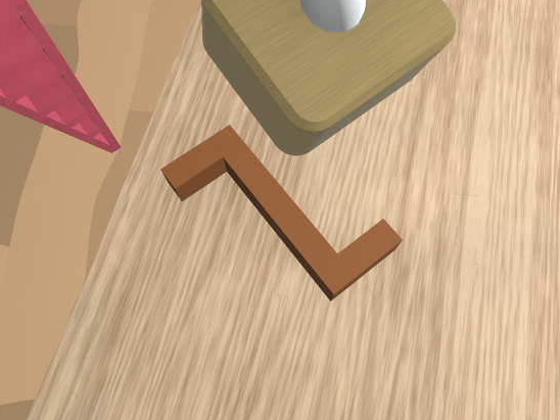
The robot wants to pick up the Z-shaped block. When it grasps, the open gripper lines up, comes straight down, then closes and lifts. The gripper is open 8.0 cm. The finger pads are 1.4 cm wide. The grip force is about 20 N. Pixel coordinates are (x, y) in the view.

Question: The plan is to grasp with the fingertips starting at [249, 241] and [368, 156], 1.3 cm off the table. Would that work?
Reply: Yes
